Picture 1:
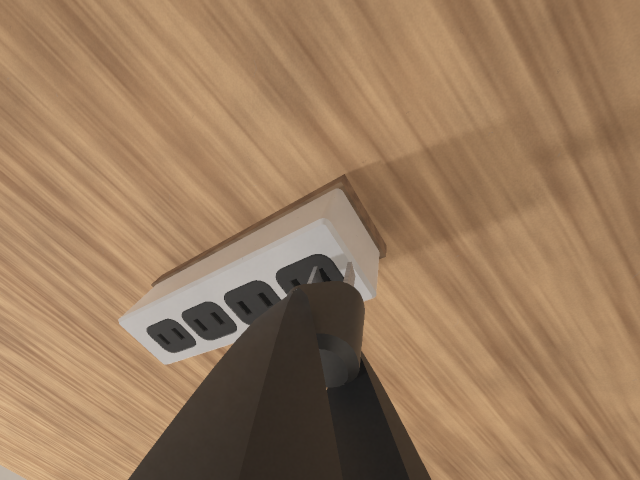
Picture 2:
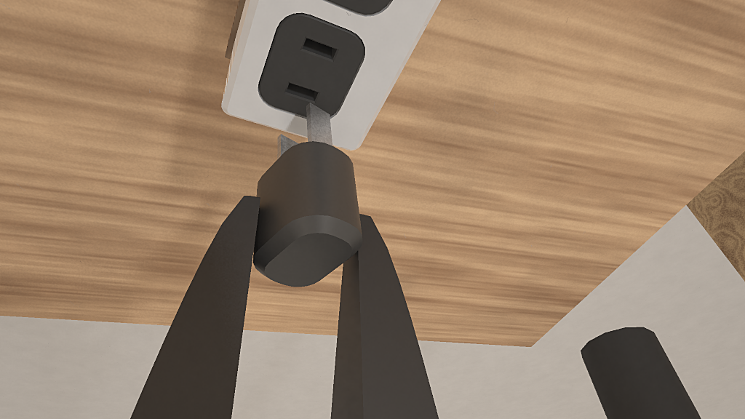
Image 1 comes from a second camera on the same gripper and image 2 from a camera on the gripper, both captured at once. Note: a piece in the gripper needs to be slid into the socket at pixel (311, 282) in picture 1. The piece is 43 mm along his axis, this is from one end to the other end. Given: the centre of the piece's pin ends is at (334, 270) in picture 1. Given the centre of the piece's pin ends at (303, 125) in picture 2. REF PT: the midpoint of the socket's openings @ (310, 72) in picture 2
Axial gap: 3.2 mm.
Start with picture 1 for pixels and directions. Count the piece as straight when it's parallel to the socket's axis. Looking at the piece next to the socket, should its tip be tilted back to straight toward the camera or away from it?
Its tip should be tilted back toward the camera.
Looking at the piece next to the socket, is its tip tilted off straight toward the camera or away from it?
Its tip is tilted off away from the camera.
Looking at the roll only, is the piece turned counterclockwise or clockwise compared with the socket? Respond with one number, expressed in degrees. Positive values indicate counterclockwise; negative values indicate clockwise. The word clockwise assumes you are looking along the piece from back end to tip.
-17
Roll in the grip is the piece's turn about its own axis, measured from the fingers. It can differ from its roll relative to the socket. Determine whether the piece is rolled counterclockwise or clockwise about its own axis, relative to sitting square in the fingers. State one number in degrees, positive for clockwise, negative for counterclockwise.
24
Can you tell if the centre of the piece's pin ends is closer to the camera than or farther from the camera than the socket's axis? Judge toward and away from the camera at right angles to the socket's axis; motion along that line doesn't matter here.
closer
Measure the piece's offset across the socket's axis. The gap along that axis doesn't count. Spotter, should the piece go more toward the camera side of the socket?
No
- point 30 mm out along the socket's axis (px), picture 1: (288, 342)
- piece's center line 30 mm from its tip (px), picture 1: (318, 329)
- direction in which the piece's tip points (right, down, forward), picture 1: [0.20, -0.45, 0.87]
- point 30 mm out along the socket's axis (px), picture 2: (312, 150)
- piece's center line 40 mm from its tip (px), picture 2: (307, 250)
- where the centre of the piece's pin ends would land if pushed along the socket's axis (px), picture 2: (303, 117)
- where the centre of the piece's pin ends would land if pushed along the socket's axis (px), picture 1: (336, 265)
